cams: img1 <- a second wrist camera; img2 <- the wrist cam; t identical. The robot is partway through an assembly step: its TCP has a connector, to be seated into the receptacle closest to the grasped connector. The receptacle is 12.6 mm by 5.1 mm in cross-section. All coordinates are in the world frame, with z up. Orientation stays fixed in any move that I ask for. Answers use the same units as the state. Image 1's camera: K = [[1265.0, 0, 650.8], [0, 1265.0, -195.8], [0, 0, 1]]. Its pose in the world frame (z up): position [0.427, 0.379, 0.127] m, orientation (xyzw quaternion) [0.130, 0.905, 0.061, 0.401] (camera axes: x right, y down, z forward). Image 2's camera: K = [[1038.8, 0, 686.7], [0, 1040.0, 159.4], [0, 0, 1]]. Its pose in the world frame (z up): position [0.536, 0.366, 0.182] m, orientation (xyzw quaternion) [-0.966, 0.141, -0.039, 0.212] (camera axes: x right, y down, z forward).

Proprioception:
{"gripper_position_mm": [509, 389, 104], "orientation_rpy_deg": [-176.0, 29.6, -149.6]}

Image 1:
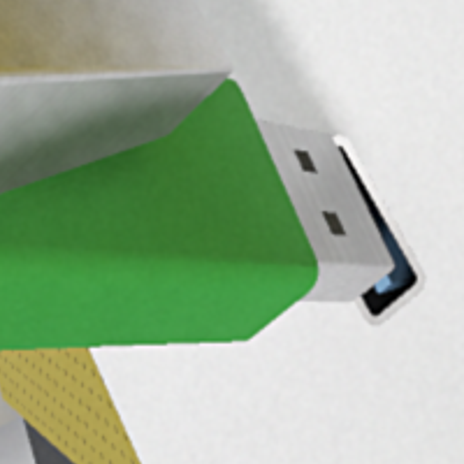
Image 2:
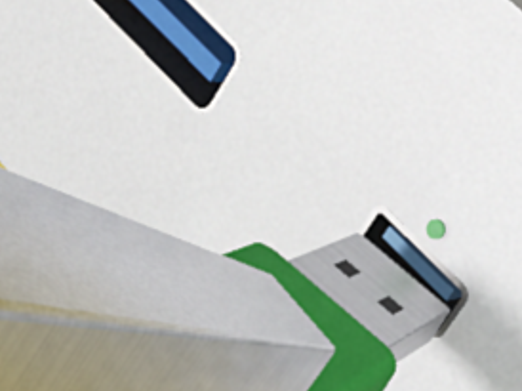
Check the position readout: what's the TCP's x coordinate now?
509 mm
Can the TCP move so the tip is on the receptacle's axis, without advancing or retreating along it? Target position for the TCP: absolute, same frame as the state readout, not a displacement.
[509, 390, 104]
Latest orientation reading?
[-176.0, 29.6, -149.6]
